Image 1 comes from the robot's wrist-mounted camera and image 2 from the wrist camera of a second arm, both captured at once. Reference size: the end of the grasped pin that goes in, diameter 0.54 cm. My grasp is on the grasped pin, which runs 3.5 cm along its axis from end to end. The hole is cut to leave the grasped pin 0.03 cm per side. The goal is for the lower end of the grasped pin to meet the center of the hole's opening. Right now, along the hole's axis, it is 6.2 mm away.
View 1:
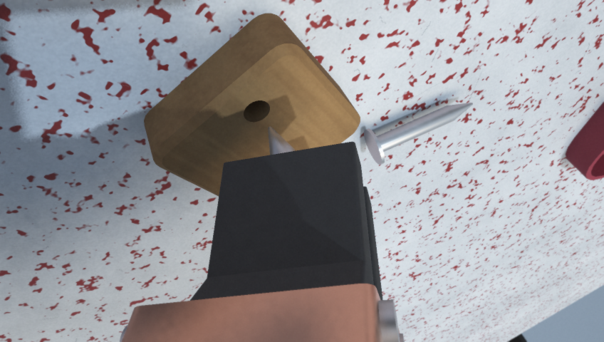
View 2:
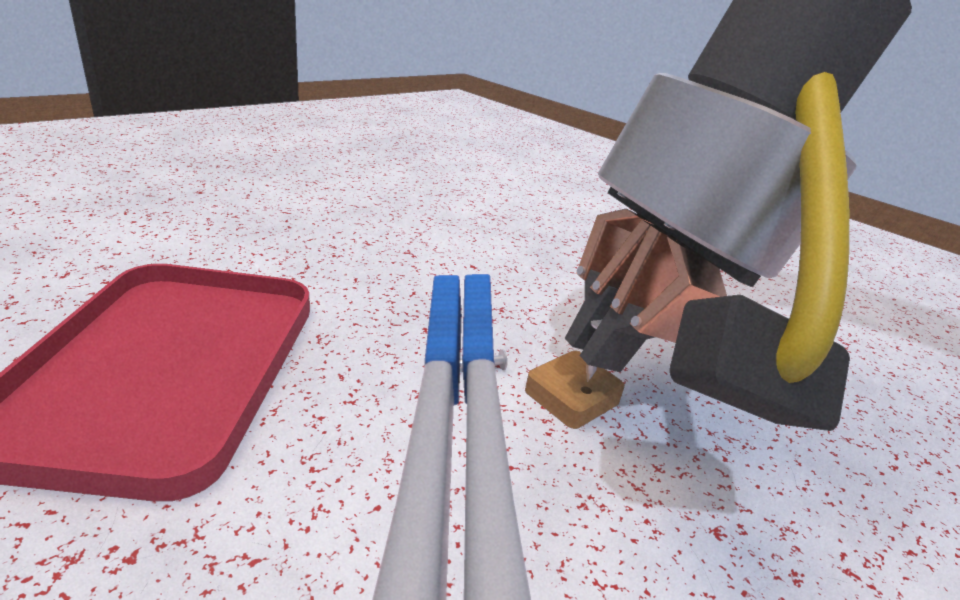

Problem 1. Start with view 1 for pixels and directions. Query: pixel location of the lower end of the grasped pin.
(269, 127)
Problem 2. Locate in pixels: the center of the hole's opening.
(256, 111)
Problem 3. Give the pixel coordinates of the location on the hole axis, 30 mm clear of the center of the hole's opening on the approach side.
(309, 218)
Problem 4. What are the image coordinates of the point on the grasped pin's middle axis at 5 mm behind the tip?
(277, 144)
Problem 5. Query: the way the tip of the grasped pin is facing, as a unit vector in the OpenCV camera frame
[-0.37, -0.75, 0.55]
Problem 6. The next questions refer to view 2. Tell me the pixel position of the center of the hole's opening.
(586, 390)
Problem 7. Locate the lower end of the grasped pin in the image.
(587, 381)
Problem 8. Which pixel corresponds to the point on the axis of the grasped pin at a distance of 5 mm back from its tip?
(589, 373)
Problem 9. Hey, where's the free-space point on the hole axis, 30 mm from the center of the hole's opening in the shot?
(599, 343)
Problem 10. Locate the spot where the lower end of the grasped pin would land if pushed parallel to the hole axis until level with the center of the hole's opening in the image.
(585, 390)
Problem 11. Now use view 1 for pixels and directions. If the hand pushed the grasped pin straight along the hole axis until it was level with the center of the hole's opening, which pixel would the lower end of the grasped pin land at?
(260, 108)
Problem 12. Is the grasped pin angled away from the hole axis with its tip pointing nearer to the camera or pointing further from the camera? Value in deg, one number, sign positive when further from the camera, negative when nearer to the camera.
-2
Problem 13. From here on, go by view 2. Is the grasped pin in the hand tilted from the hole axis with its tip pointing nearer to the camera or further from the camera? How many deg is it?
2° nearer
